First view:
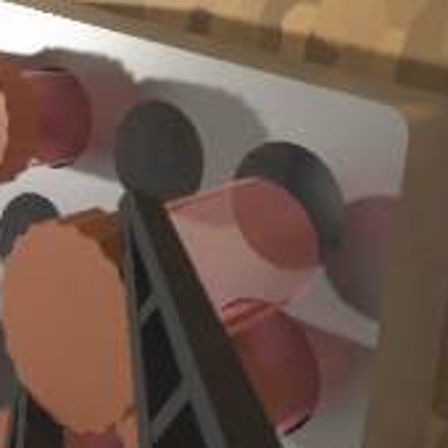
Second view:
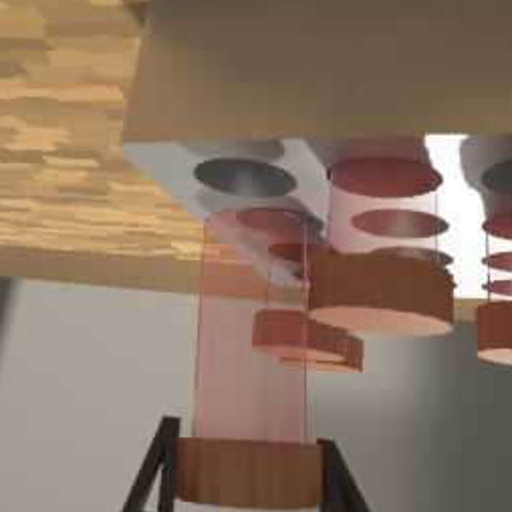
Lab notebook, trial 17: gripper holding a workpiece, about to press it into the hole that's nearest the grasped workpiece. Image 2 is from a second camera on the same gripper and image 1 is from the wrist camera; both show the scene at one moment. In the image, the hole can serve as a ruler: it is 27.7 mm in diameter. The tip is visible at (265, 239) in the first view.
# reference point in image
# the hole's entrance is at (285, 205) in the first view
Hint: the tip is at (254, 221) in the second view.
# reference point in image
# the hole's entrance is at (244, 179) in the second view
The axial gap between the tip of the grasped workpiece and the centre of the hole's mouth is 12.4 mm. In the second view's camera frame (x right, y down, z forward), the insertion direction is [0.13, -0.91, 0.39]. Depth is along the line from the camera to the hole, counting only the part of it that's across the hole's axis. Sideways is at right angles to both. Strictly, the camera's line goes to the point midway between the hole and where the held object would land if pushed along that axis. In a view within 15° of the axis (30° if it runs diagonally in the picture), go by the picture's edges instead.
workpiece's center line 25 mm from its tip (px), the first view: (196, 268)
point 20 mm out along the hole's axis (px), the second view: (235, 253)
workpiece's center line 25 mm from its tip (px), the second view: (251, 324)
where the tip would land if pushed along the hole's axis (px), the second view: (259, 175)
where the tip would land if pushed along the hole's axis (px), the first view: (291, 230)
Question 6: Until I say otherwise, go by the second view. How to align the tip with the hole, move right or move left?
left
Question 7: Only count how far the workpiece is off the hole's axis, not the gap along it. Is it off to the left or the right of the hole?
right
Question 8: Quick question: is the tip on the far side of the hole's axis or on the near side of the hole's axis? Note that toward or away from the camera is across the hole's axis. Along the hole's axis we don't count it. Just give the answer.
near side
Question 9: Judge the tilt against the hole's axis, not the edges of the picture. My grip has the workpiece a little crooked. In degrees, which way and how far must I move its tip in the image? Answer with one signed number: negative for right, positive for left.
-5°
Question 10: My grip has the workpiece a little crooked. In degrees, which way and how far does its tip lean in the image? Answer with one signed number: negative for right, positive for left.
5°
